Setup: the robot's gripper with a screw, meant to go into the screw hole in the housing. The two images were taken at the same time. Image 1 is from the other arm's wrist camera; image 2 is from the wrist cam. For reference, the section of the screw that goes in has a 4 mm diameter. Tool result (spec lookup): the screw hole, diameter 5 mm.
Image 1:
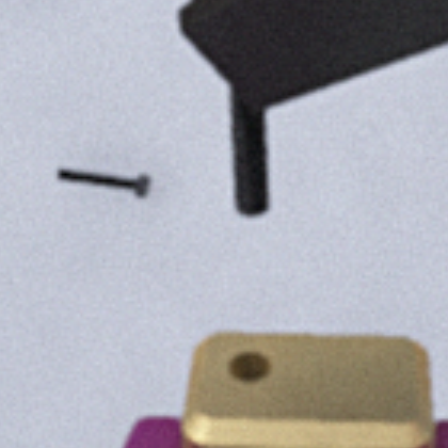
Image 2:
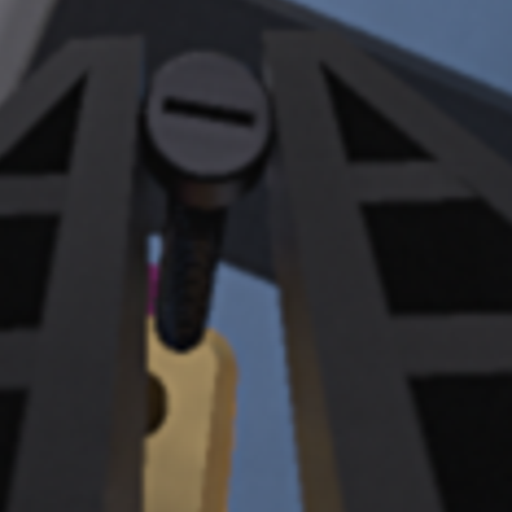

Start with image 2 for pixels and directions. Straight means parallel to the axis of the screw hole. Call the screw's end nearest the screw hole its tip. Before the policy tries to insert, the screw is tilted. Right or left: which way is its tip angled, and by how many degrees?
Left, 3 degrees

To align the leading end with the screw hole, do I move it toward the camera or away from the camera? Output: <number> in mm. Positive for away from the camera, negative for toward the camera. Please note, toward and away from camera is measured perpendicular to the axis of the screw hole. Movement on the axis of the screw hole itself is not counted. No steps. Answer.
+1.1

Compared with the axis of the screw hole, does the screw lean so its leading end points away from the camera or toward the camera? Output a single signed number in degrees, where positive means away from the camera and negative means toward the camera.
-1

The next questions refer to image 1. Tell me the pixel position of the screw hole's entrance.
[250, 366]

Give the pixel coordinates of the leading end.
[252, 208]

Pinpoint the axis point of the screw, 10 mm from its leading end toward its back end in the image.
[248, 127]

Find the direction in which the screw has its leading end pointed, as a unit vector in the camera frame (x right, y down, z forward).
[0.02, 0.92, 0.39]

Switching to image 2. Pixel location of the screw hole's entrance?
[138, 403]

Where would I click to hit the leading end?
[180, 324]

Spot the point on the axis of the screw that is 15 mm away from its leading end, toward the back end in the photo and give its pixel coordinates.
[193, 228]

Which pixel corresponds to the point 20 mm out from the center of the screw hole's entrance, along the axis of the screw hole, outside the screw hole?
[130, 306]

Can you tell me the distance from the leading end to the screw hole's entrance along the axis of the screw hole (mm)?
19.1 mm

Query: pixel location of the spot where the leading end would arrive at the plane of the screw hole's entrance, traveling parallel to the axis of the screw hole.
[181, 415]

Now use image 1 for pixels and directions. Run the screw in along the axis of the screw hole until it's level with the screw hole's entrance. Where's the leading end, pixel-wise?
[254, 345]

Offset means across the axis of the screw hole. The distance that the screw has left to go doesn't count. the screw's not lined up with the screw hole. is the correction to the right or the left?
to the left

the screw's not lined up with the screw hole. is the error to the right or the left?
to the right
